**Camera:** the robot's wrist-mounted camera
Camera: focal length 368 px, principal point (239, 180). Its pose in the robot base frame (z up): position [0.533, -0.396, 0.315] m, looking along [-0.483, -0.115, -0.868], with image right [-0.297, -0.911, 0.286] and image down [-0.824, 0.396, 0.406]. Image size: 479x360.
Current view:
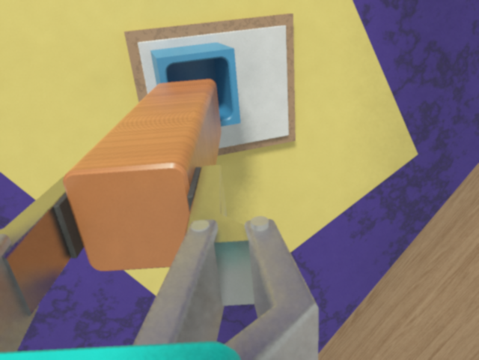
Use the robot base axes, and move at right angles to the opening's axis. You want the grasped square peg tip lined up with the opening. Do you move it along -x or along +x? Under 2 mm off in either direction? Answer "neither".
+x
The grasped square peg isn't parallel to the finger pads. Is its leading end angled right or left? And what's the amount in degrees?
0.0°
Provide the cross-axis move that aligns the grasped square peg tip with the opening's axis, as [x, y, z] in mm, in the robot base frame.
[6.9, -12.9, 0.0]
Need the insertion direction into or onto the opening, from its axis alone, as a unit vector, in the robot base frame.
[0.00, 0.00, -1.00]
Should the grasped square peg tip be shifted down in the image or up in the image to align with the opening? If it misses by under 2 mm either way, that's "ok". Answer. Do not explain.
up
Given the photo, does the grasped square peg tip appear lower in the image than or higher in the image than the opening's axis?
lower
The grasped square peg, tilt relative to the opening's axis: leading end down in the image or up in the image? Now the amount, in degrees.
up, 0.9°
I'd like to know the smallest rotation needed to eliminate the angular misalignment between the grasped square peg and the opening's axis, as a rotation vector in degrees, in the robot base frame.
[17, -5, 0]
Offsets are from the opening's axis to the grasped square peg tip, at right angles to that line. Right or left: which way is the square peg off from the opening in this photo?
It's off to the left.
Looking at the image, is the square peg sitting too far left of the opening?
Yes
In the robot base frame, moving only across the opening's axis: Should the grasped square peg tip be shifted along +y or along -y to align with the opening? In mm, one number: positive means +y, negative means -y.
-13
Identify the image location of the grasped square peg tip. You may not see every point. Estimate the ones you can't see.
(189, 111)
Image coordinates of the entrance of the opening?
(201, 92)
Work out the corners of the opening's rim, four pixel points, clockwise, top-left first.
(165, 65), (228, 56), (233, 117), (175, 127)
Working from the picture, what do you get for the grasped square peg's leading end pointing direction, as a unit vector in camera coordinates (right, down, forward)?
[0.01, -0.44, 0.90]
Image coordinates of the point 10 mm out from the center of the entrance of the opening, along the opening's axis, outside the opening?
(204, 95)
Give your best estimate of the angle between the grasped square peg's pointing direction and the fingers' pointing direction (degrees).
0.0°
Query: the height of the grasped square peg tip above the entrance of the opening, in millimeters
6 mm
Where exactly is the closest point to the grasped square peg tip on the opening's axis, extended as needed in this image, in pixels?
(203, 94)
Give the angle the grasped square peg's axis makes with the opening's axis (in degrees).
17.2°
